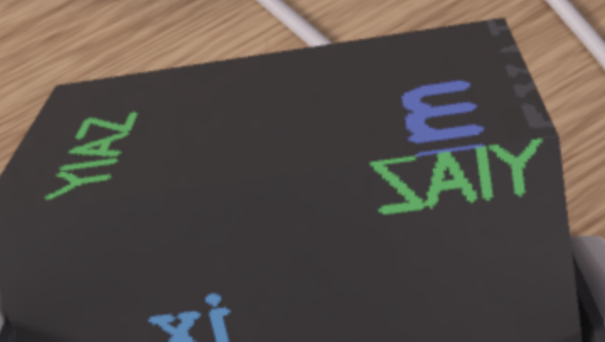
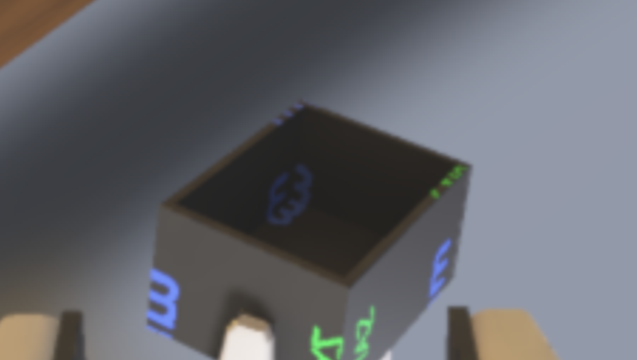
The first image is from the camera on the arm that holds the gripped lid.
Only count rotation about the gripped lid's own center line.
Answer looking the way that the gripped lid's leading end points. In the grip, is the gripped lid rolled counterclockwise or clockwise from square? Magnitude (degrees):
9.2° counterclockwise
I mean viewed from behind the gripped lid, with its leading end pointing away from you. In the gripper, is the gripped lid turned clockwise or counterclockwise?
Counterclockwise
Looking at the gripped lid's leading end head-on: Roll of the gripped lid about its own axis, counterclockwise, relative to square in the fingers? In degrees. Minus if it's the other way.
-9.2
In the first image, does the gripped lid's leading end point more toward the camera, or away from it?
Away
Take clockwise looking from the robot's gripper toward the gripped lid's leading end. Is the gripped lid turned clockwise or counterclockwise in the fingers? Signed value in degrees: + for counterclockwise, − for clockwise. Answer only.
+9.2
